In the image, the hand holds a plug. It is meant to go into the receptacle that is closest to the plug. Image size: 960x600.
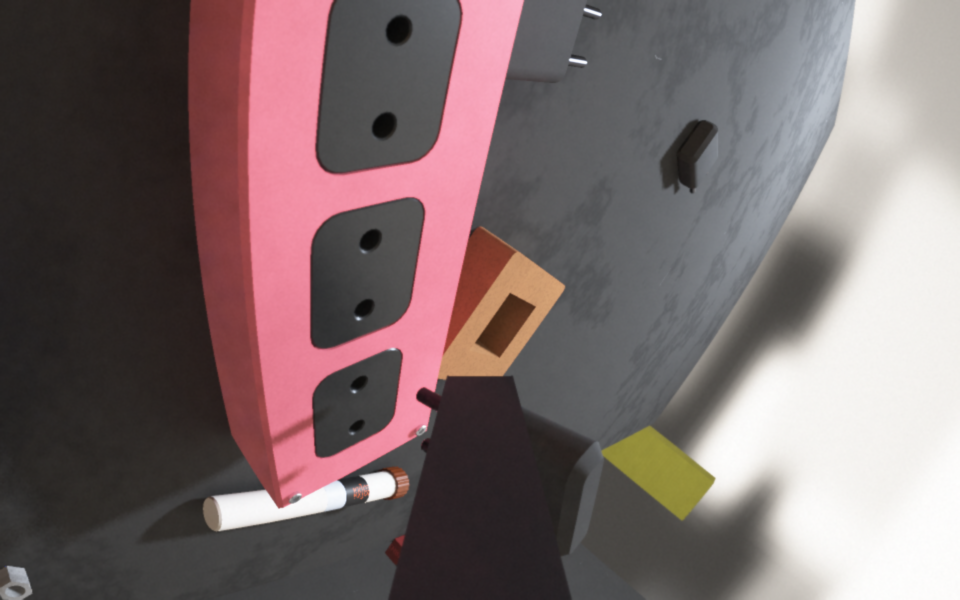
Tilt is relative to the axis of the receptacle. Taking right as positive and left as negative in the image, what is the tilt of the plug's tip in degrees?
-12°

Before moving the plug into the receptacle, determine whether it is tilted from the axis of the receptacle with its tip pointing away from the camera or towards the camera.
away

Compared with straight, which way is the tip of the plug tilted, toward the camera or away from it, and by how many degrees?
Away from the camera, 10°

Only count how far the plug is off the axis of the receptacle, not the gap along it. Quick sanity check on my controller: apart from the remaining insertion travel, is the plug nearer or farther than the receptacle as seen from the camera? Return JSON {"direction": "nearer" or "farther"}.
{"direction": "farther"}

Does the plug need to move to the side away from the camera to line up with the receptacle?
No

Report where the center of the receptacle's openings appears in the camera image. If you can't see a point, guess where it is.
(357,406)

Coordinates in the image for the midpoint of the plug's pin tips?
(422,419)

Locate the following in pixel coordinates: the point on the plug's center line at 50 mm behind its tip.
(573,503)

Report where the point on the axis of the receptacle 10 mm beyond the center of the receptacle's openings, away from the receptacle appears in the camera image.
(378,430)

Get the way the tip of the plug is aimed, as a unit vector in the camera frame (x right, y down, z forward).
[-0.78, -0.29, 0.56]

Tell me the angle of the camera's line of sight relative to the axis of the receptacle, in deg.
59°

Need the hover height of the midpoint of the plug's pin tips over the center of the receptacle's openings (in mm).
13.6 mm

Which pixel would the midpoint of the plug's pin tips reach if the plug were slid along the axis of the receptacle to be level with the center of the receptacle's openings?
(394,390)

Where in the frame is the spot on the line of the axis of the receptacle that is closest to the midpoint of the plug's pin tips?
(385,438)
